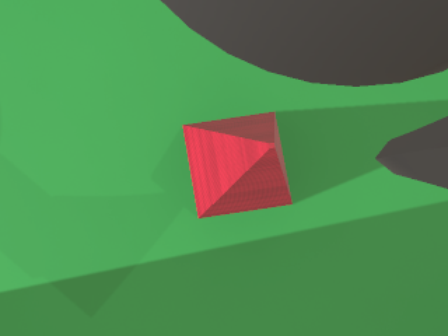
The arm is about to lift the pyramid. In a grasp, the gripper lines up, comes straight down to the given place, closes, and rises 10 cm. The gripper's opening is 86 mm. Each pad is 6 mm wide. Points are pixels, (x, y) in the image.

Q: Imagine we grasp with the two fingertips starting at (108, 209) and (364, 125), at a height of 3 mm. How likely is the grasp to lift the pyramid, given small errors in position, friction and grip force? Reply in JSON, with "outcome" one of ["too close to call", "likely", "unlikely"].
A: {"outcome": "likely"}
